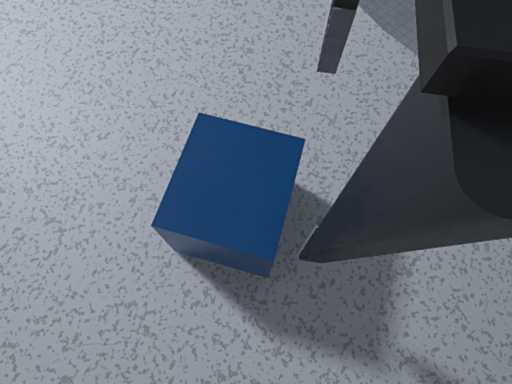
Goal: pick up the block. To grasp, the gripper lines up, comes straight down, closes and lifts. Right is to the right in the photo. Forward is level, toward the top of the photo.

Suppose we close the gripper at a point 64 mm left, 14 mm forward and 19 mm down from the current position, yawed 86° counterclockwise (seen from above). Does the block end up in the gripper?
No
